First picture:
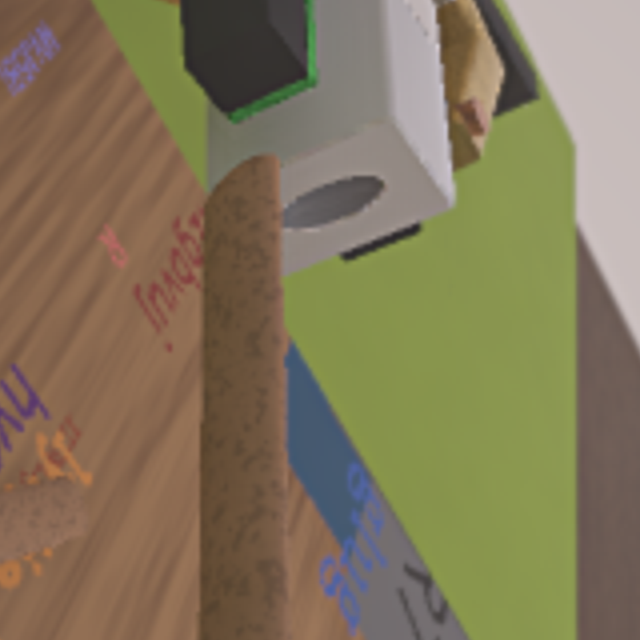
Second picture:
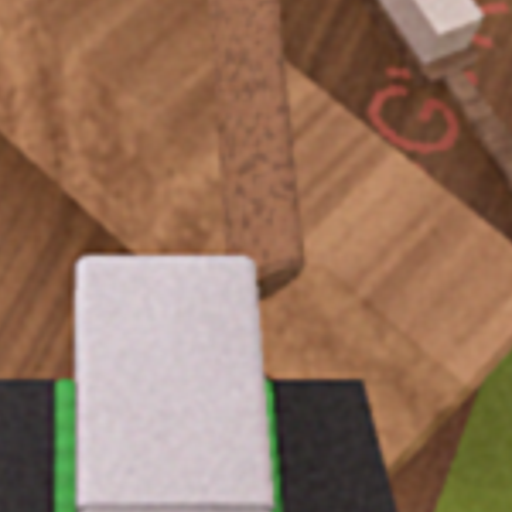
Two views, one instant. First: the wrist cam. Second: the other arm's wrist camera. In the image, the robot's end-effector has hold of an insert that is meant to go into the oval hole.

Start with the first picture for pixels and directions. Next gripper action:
Twist the insert 25.0 deg clockwise, as seen from its tail end. Shift the insert 8.3 mm right and 7.1 mm away from the camera. Then push it straight in.
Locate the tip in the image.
(240, 184)
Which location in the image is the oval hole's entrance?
(330, 204)
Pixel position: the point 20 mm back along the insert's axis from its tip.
(241, 361)
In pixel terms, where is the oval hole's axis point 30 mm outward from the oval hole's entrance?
(342, 468)
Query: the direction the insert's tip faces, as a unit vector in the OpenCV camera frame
[0.02, -0.87, 0.49]
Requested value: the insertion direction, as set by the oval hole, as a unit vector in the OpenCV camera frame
[0.02, -0.87, 0.49]
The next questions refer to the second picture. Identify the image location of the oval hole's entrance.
(158, 305)
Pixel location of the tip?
(266, 287)
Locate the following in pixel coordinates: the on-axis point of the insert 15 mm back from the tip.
(254, 144)
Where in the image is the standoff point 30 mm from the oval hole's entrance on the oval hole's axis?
(147, 23)
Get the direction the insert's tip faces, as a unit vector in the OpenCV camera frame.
[0.00, 0.88, -0.47]
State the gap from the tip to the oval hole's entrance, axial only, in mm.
3.5
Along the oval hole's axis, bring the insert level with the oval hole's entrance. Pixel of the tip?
(269, 323)
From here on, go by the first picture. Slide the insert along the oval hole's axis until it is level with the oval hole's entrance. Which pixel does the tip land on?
(240, 155)
